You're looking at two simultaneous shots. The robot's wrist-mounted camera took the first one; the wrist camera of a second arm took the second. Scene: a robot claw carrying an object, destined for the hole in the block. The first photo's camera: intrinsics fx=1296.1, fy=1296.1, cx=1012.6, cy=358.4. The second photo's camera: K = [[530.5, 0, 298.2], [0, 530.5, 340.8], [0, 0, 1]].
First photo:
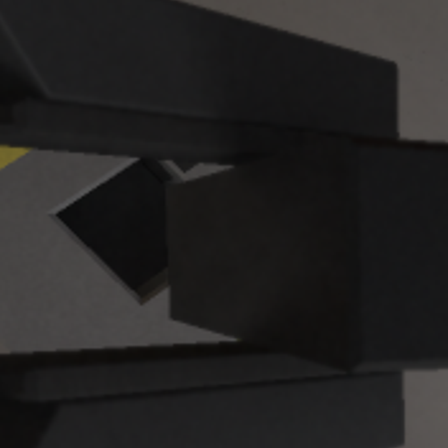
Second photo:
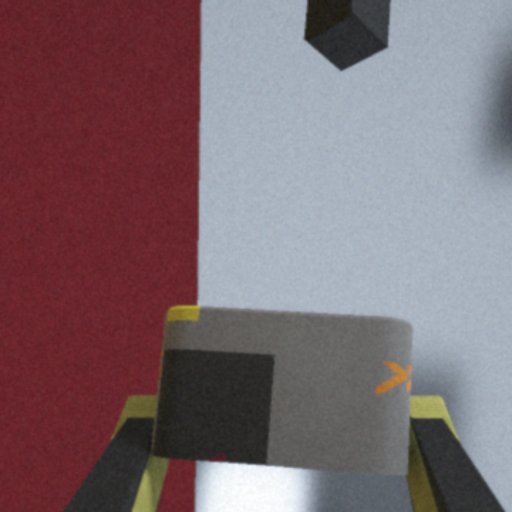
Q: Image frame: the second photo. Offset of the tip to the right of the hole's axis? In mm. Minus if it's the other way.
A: 5.5
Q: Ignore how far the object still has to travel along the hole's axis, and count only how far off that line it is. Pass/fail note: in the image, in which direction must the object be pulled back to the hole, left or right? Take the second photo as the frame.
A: Left
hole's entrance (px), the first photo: (147,224)
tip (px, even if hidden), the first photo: (242,254)
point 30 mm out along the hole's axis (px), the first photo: (168,220)
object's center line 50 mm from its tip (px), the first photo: (346,255)
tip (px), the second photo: (345,46)
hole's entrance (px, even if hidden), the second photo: (303,334)
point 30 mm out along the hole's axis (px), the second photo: (311,206)
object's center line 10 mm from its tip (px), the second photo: (348,9)
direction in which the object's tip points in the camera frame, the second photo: [-0.08, 0.98, -0.16]
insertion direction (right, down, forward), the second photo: [-0.07, 0.99, -0.15]
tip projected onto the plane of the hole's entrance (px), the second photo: (327,335)
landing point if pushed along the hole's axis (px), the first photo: (173,253)
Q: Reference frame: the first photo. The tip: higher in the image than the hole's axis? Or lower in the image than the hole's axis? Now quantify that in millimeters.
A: lower, 4.5 mm
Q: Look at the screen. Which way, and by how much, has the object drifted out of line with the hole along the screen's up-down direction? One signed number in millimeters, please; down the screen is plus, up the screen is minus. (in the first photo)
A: +4.5 mm
